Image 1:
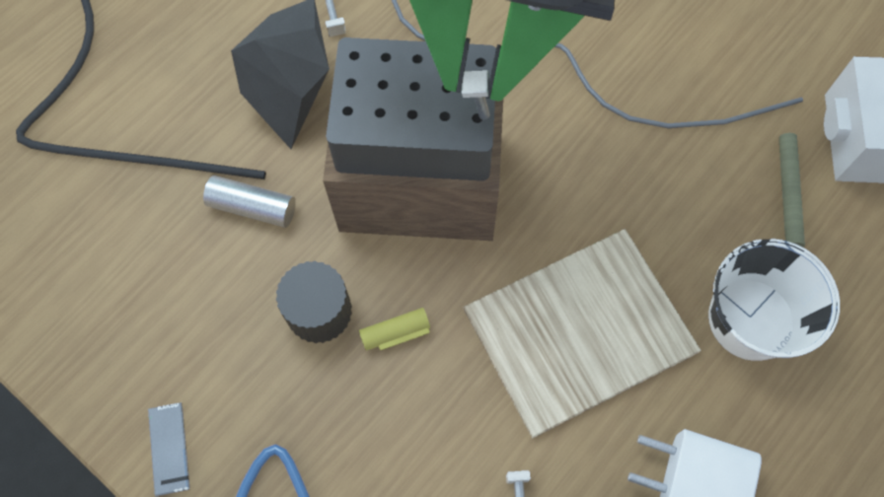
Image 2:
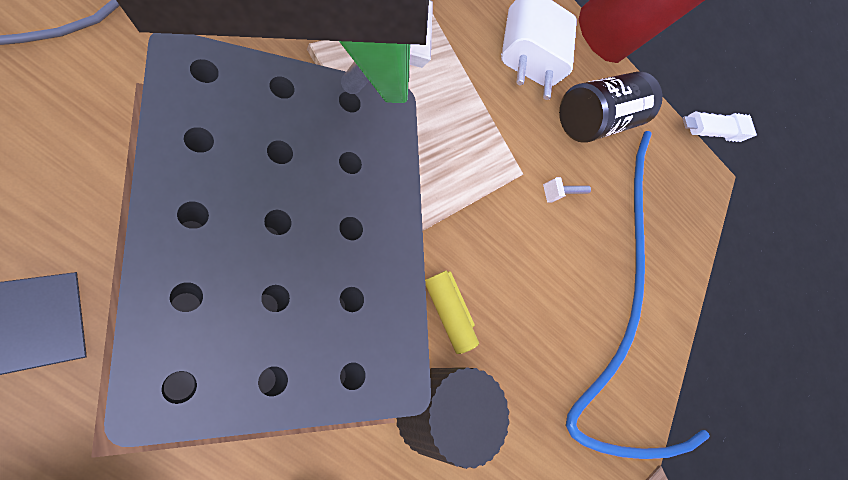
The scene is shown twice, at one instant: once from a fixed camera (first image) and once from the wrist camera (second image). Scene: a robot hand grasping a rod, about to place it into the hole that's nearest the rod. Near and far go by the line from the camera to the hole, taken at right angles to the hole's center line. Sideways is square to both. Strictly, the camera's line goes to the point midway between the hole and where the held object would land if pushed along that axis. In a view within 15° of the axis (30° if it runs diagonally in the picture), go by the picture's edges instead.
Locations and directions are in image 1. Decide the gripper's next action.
Swing the rod's upper end 10° right, pivoting on its lower end. Shift the rod 3.2 mm left. Then guide it straight in.
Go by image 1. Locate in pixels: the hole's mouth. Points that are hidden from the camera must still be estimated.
[477, 118]
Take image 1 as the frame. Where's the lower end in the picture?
[484, 115]
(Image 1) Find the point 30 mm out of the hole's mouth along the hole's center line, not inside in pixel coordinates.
[479, 83]
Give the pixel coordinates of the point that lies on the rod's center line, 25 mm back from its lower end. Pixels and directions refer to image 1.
[476, 86]
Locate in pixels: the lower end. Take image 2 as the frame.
[350, 84]
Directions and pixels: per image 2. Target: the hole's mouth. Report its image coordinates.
[349, 101]
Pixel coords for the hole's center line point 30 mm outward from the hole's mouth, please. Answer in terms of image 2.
[405, 13]
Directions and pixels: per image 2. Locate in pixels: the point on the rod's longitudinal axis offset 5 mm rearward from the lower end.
[358, 75]
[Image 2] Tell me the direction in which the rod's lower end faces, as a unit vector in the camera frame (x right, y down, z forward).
[-0.45, 0.07, 0.89]
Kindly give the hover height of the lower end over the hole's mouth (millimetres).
2.0 mm
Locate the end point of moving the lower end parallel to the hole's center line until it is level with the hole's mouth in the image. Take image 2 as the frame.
[348, 89]
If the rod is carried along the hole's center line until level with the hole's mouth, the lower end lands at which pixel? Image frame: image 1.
[484, 117]
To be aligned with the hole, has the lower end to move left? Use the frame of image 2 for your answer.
No
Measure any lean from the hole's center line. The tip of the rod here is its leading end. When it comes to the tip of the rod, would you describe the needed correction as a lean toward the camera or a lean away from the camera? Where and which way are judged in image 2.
Toward
